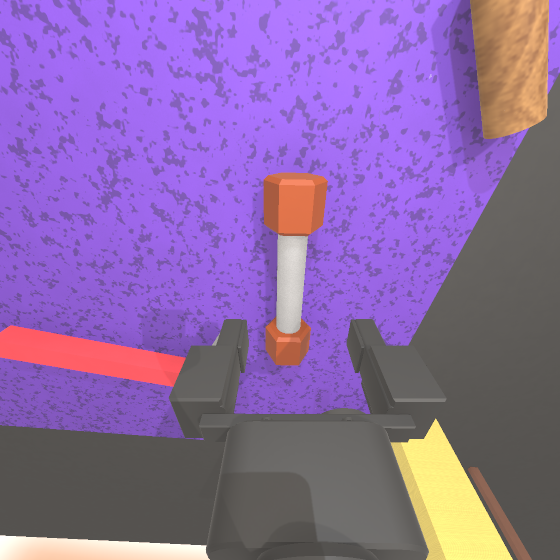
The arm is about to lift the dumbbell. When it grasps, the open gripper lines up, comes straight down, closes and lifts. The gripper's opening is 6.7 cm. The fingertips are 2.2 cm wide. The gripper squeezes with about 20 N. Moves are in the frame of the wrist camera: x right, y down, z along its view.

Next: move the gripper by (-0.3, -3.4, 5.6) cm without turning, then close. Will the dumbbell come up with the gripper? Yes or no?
Yes

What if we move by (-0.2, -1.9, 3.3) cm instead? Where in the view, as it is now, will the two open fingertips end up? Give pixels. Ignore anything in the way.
(251, 299) and (334, 299)

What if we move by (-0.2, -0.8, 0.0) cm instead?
(245, 319) and (345, 319)

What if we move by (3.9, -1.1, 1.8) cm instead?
(303, 312) and (393, 312)

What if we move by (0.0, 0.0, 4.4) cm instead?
(254, 320) and (333, 320)
